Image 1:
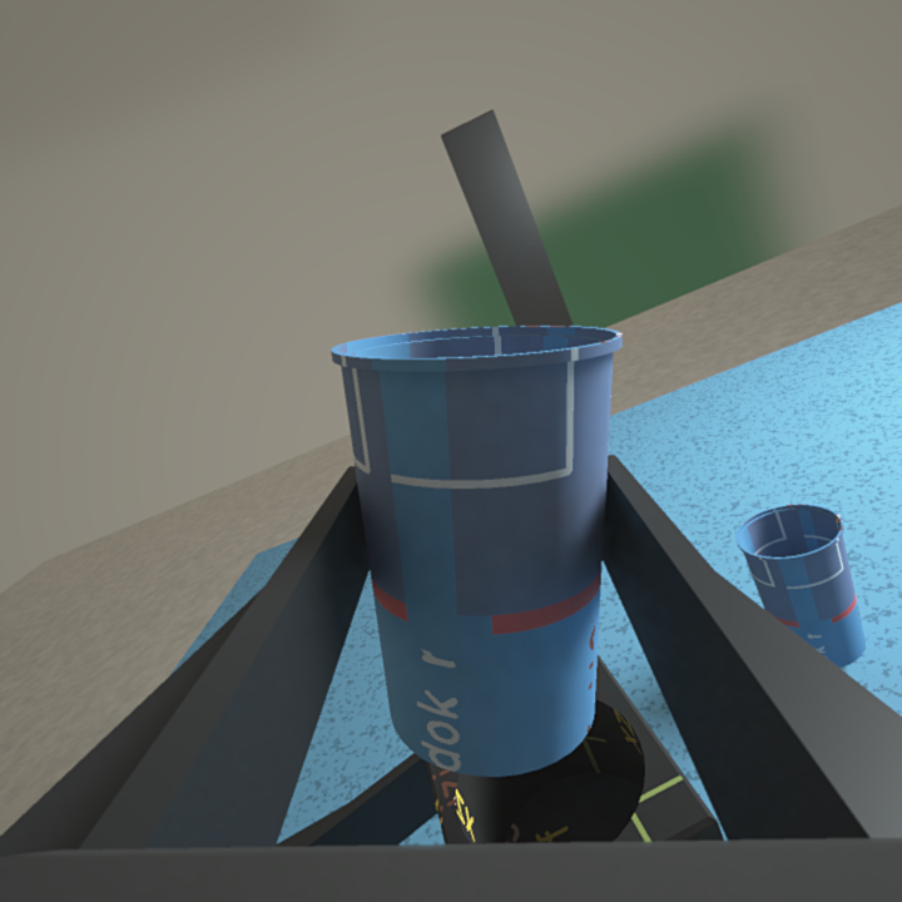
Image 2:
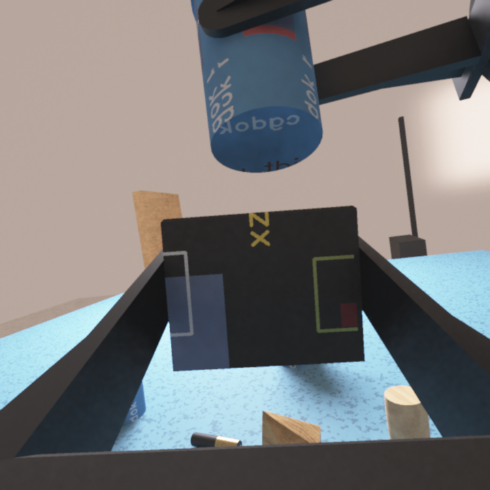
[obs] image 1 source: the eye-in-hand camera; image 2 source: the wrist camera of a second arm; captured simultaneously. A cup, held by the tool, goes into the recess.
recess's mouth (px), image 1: (546, 772)
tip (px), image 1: (491, 698)
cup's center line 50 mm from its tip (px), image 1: (482, 499)
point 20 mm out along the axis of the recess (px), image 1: (519, 717)
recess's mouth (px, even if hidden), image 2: (269, 214)
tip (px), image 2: (266, 144)
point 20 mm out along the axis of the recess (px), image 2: (266, 168)
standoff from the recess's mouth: 30 mm
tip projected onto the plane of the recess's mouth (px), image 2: (271, 213)
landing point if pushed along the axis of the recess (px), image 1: (532, 781)

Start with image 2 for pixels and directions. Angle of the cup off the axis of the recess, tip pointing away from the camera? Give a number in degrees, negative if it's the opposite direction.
-20

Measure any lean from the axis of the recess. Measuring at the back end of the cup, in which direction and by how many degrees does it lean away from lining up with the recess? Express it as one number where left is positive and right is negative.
+3°

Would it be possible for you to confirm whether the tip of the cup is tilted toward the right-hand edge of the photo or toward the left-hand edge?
It is tilted toward the right-hand edge.

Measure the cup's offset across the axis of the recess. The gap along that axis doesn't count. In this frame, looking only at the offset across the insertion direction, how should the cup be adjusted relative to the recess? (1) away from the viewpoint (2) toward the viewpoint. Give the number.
1

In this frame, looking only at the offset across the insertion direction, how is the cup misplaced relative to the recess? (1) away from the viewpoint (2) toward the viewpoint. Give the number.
2

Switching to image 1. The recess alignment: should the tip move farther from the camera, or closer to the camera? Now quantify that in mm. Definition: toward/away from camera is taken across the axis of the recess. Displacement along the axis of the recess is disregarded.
0 mm
